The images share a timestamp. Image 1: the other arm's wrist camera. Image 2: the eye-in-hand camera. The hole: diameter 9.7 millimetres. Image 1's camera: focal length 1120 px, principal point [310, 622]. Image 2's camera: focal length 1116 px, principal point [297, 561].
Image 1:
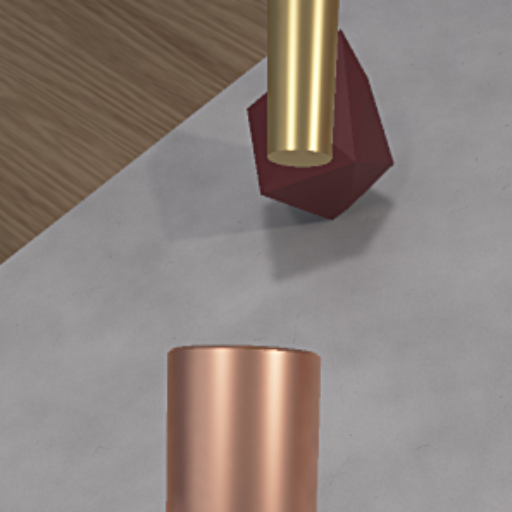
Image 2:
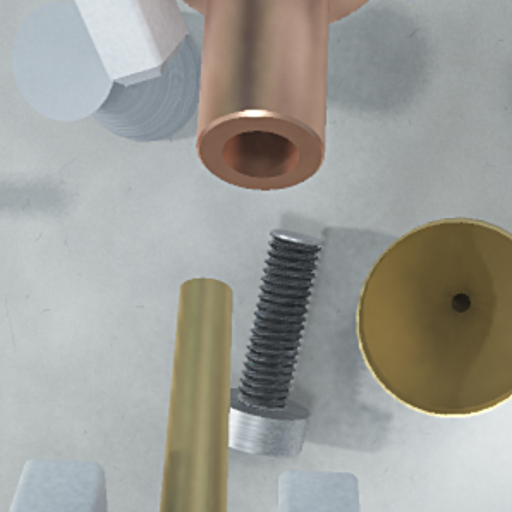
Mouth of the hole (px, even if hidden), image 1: [244, 352]
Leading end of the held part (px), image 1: [299, 158]
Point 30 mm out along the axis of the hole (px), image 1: [250, 49]
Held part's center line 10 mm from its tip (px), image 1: [302, 52]
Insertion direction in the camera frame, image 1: [-0.03, 0.99, 0.14]
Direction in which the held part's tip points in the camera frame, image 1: [-0.03, 0.99, 0.14]
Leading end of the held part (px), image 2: [206, 291]
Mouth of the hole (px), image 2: [260, 155]
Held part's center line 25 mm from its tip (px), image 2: [194, 487]
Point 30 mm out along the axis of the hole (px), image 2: [250, 376]
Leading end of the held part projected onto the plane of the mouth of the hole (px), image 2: [214, 153]
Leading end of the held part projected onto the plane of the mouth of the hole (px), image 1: [294, 351]
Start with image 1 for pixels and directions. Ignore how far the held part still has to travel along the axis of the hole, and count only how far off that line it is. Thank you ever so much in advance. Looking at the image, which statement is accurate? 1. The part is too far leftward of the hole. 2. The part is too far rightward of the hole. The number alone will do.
2
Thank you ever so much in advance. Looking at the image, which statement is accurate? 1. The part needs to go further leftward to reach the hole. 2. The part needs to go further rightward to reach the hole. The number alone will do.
1
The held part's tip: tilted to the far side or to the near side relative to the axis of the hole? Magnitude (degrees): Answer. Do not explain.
0°
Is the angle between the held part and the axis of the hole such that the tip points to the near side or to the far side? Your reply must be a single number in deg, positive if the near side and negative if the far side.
0
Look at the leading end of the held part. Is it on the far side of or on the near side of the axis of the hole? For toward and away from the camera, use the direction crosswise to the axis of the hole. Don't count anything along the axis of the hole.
Near side
